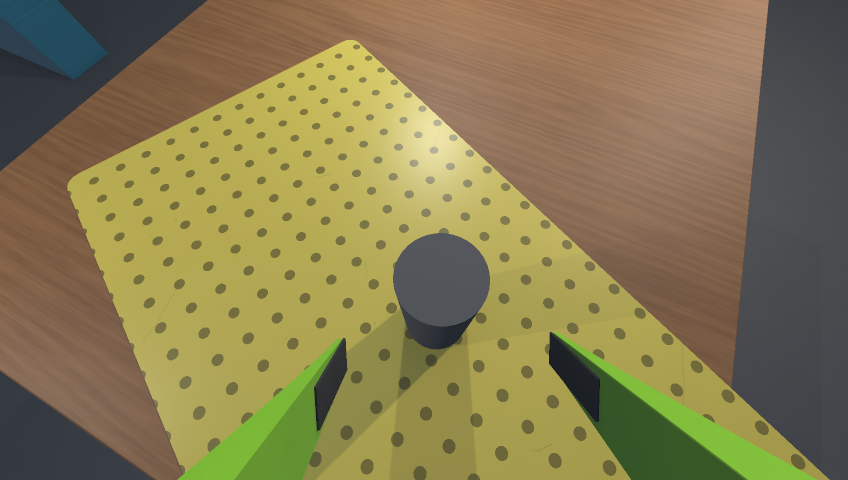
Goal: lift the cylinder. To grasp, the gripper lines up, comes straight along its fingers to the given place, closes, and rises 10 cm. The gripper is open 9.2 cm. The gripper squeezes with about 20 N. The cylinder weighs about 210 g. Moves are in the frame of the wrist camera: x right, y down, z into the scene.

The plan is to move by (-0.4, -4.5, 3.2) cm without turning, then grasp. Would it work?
Yes.

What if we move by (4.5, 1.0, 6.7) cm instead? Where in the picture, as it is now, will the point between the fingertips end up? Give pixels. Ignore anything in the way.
(508, 330)

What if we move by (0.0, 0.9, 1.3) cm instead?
(446, 359)

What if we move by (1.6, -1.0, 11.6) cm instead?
(457, 289)

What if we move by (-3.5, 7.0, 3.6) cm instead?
(381, 454)

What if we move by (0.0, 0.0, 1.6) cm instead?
(445, 339)

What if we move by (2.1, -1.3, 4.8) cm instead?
(476, 301)

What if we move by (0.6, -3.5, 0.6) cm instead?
(460, 271)

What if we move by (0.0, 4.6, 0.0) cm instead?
(447, 451)
